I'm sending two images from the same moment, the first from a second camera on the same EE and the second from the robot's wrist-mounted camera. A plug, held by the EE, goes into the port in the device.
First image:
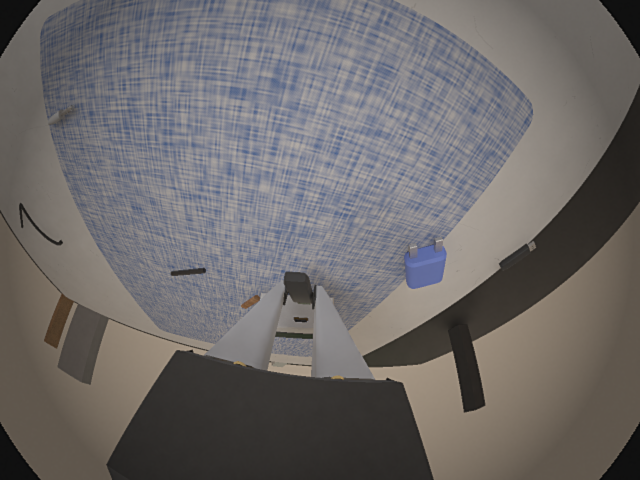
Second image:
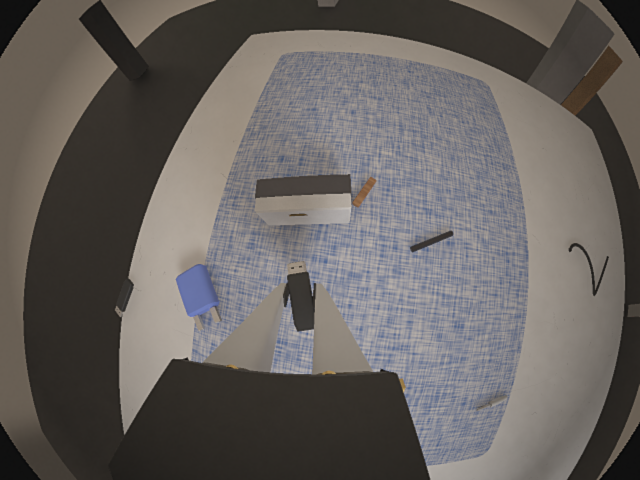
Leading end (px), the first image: (304,301)
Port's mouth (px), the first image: (300,319)
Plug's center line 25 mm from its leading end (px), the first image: (300,291)
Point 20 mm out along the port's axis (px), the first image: (302,311)
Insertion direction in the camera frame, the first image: [-0.13, 0.67, 0.74]
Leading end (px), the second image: (296,262)
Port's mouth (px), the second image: (297,214)
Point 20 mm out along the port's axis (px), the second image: (297,239)
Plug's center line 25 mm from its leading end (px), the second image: (301,295)
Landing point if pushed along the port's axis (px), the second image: (297,215)
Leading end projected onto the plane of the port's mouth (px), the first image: (301,319)
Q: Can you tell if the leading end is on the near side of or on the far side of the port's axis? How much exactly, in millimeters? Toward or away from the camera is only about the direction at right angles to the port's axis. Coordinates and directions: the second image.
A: Far side, 1 mm
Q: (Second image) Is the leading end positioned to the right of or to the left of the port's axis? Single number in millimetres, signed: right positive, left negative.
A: -1
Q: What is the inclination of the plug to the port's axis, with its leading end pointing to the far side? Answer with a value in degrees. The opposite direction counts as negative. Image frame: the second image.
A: 11
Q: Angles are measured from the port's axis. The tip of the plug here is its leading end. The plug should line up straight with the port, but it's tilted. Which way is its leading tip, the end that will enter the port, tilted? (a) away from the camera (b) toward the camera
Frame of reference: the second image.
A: a
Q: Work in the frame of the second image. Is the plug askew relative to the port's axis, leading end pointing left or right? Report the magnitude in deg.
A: Left, 9°
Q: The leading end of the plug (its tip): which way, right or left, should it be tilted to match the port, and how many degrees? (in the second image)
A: Right, 9°
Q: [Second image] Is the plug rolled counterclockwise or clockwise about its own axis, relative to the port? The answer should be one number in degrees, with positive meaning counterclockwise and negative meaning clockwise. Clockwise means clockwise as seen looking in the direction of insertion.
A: -5
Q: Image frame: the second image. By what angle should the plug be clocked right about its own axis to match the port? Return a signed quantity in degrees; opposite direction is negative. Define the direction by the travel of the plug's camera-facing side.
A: -5
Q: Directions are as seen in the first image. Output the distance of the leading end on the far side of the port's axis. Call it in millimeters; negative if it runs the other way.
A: 1
